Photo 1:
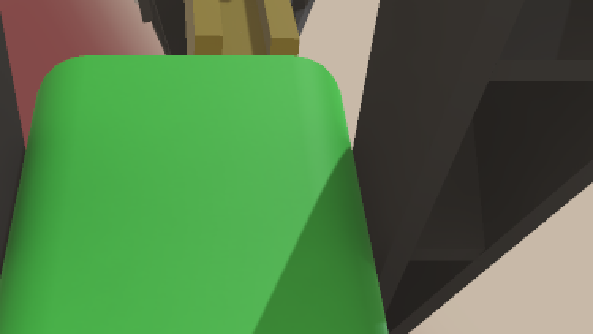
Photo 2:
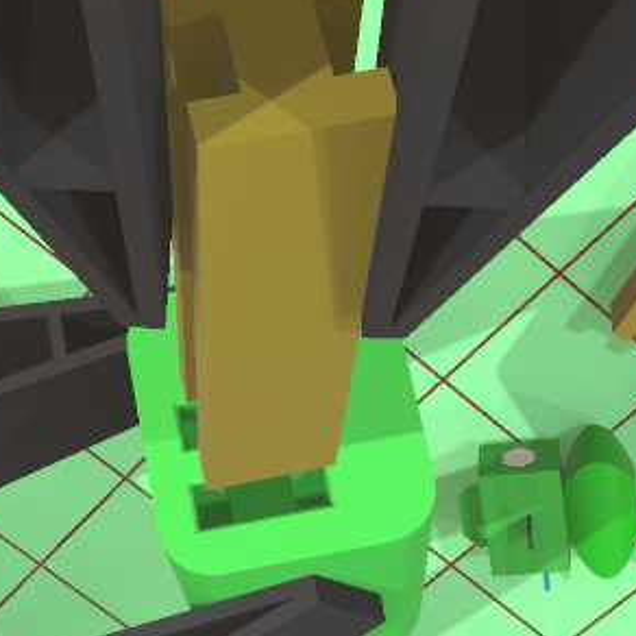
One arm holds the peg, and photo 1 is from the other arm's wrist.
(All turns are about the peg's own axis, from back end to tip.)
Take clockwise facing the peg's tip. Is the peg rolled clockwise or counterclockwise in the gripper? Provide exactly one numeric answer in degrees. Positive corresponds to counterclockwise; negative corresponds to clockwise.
-14.9

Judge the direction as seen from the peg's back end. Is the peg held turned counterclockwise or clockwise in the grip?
Counterclockwise

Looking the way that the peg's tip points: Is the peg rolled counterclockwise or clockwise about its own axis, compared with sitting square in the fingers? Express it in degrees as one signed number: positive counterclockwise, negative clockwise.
14.9

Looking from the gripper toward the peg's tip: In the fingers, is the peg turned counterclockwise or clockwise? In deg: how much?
Counterclockwise, 14.9°
